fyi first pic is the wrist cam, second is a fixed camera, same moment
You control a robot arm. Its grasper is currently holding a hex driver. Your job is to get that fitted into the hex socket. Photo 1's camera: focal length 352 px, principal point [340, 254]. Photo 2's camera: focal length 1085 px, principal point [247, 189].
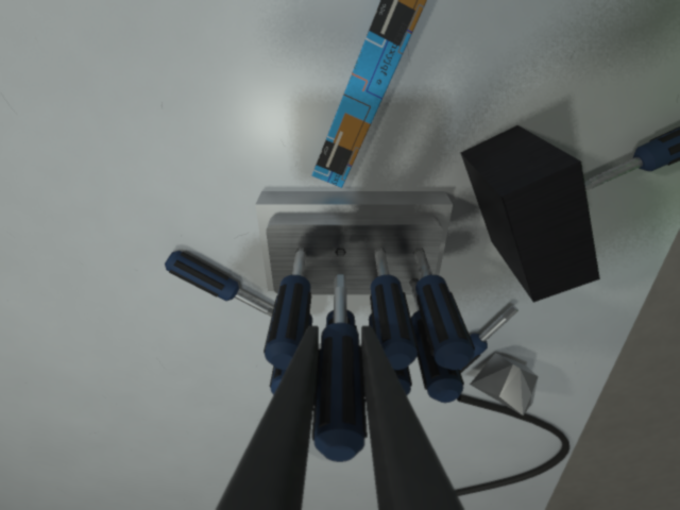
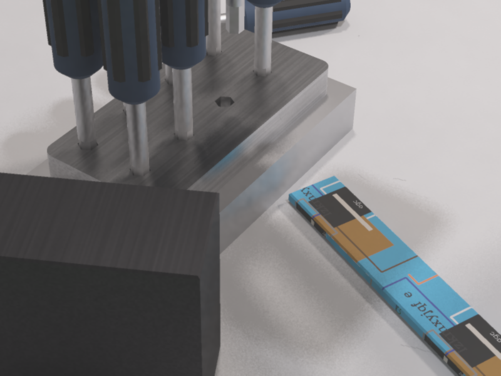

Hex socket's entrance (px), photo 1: [340, 252]
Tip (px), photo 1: [340, 278]
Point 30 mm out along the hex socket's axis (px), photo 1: [340, 285]
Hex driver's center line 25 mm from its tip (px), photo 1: [340, 313]
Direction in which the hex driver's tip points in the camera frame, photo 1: [0.00, -0.55, 0.84]
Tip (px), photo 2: [234, 30]
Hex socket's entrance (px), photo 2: [224, 101]
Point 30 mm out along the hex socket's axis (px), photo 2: [224, 24]
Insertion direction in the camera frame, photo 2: [-0.01, 0.76, 0.65]
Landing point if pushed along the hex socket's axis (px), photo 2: [234, 105]
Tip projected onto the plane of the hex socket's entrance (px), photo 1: [340, 246]
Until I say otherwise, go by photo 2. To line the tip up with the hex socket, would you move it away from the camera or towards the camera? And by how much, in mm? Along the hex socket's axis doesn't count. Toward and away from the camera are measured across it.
2 mm away
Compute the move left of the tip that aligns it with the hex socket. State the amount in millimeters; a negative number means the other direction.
3
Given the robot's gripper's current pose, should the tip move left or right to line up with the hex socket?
Left
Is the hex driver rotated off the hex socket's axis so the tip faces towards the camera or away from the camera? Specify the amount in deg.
0.1 degrees towards
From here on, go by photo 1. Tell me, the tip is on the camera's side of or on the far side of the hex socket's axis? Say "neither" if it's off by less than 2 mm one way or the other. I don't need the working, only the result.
Camera's side
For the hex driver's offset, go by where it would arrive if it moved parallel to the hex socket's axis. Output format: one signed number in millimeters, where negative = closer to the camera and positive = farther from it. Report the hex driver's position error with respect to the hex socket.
-4
